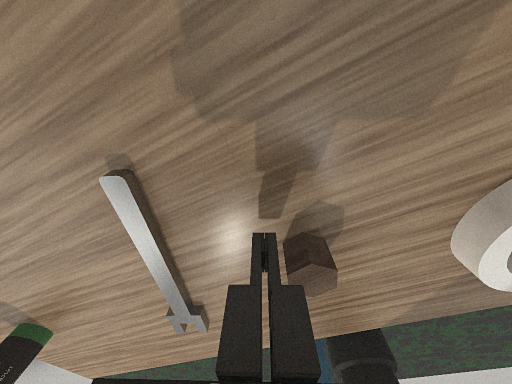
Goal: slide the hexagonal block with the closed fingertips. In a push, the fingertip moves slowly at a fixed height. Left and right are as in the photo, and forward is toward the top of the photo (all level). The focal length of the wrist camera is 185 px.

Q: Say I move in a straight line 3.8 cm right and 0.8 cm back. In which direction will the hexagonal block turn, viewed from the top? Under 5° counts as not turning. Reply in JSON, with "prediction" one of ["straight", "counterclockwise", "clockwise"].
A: {"prediction": "clockwise"}

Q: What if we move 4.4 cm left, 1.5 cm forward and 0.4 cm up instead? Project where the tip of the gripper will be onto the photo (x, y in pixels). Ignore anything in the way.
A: (201, 231)

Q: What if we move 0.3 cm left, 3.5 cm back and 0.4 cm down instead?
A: (259, 268)

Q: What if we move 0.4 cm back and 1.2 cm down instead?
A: (263, 236)

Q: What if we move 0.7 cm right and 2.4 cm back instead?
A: (271, 264)

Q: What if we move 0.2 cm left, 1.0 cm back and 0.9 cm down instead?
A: (261, 244)
